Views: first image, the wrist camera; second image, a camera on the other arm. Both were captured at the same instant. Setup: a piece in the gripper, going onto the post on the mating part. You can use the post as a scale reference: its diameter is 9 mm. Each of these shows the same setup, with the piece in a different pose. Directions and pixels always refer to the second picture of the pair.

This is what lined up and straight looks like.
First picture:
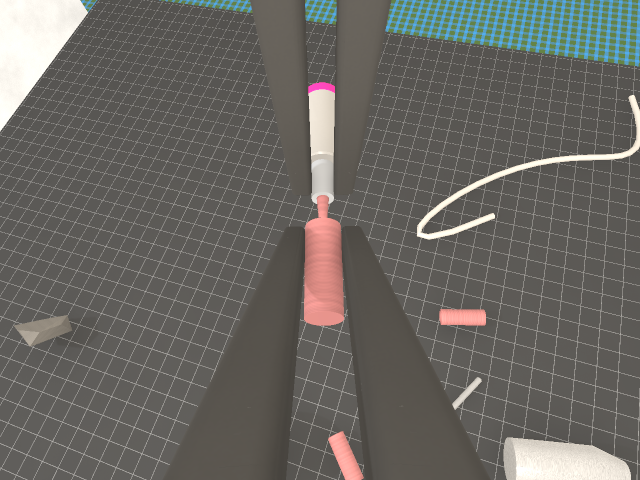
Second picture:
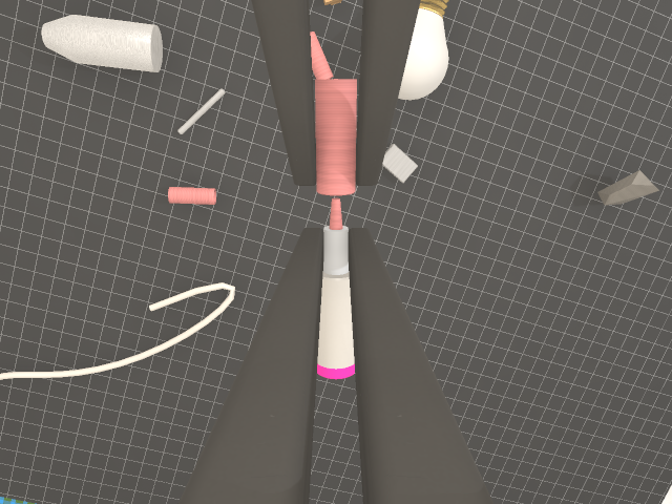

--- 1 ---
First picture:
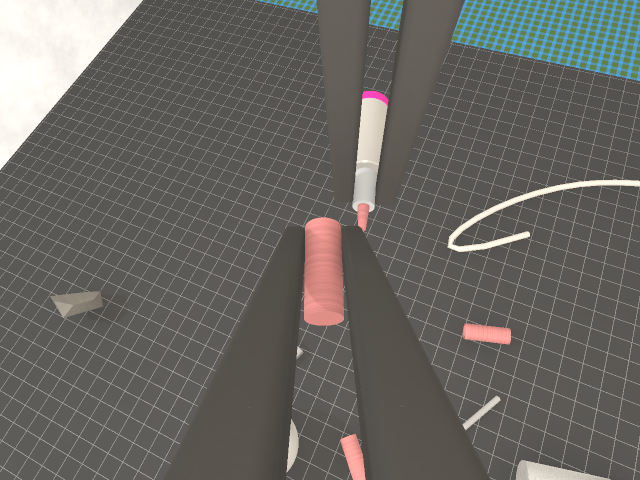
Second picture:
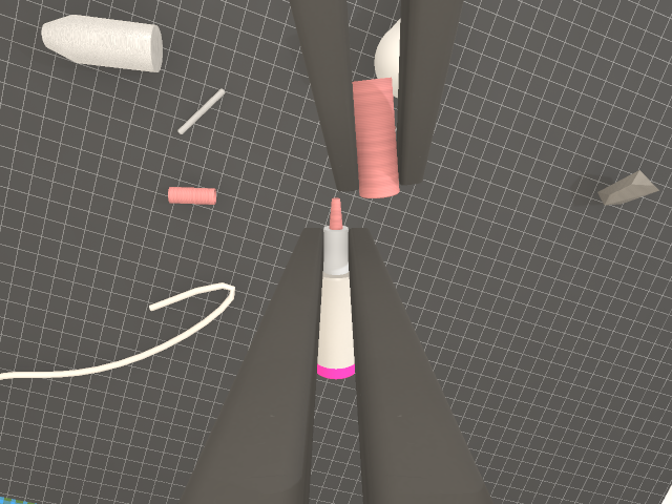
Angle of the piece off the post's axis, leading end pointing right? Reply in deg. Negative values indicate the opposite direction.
6.3
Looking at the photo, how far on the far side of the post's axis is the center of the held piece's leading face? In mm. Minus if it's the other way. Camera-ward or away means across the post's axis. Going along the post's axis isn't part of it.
-2.7
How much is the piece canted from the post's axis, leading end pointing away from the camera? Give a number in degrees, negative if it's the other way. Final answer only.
0.6
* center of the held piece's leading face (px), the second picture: [379, 193]
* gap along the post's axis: 2.3 mm

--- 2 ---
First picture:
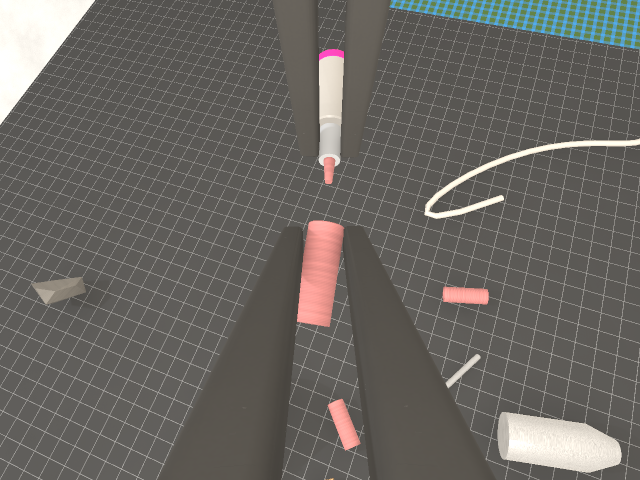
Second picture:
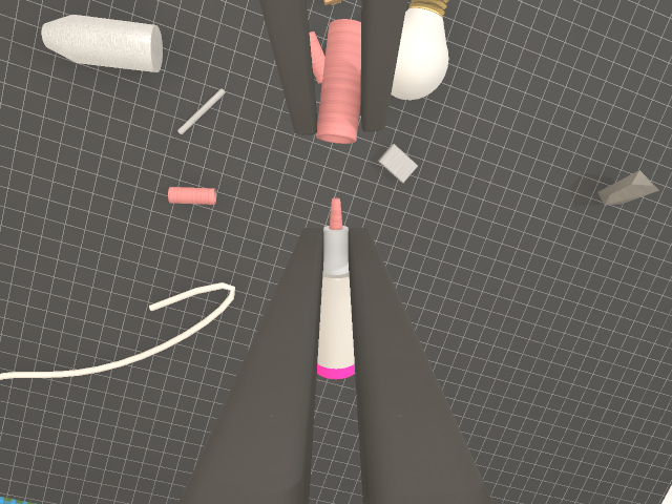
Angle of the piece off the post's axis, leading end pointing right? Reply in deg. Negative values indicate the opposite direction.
-6.8
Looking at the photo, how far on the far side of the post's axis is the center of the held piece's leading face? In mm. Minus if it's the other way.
-0.4
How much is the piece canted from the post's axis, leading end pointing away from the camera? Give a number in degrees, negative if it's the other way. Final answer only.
-16.5
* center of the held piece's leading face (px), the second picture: [335, 139]
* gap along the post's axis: 18.7 mm

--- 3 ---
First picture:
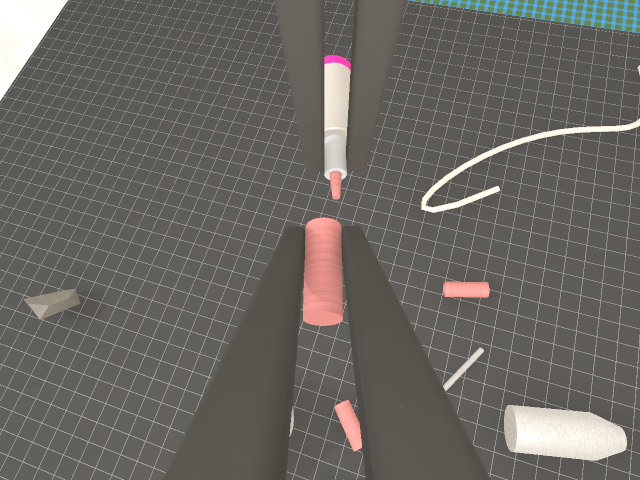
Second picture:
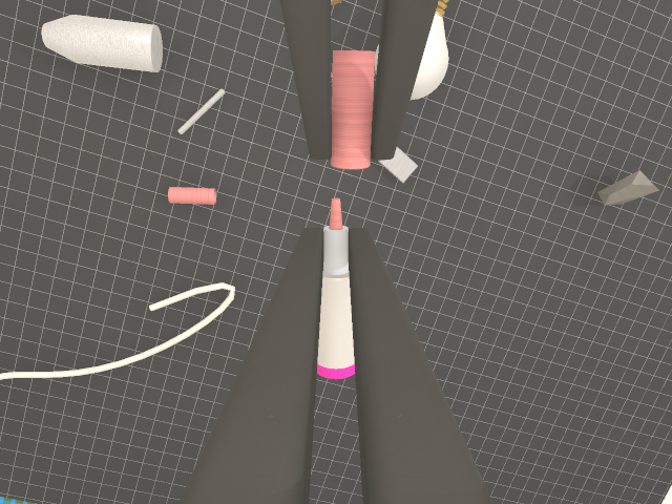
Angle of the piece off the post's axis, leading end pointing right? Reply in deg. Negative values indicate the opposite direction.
-1.2
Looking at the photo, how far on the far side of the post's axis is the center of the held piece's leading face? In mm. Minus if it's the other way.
2.8
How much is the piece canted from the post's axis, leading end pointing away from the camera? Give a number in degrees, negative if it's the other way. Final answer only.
3.1
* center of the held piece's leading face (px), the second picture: [350, 165]
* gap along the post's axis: 10.2 mm
